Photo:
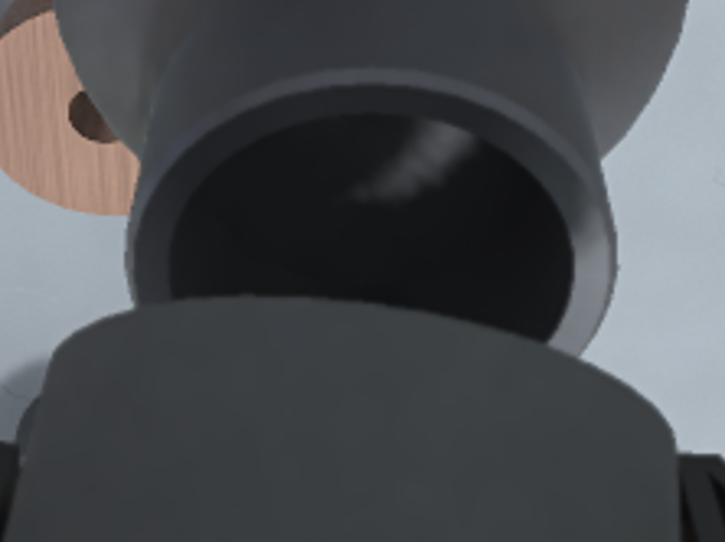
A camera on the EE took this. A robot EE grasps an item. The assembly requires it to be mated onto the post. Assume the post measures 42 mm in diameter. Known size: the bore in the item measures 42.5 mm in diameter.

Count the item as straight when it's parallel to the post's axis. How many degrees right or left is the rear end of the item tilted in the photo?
6° left.
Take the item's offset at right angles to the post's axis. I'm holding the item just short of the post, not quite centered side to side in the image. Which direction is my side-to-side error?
Leftward.
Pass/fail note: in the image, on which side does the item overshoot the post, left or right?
Left
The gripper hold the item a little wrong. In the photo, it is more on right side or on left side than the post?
Left side
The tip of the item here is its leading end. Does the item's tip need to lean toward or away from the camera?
It needs to lean away from the camera.
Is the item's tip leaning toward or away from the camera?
It's leaning toward the camera.
